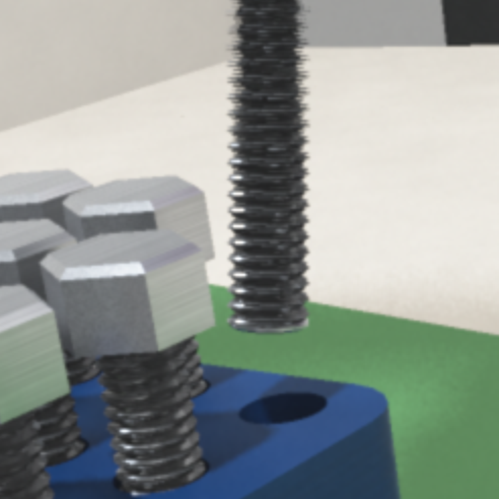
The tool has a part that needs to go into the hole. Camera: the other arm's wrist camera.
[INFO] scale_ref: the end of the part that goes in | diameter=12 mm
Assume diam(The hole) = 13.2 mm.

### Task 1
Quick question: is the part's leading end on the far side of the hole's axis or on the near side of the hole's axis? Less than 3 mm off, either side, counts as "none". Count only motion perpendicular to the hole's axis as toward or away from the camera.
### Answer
none
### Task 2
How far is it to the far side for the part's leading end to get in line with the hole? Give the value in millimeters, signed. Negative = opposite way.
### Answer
1
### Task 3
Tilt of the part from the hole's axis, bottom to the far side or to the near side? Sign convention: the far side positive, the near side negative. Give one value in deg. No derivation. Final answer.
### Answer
-5
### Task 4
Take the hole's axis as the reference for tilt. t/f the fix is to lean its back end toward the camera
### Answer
true
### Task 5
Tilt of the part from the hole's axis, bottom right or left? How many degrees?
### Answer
Left, 8 degrees
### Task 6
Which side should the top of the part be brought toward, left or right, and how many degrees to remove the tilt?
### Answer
Left, 8°
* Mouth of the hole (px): [283, 407]
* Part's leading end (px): [268, 326]
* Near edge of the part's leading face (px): [270, 334]
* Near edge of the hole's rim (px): [285, 423]
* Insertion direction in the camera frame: [0.08, 0.93, 0.36]
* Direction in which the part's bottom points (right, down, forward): [-0.04, 0.97, 0.25]
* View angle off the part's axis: 78 degrees
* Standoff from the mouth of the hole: 13 mm
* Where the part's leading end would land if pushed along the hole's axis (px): [281, 409]
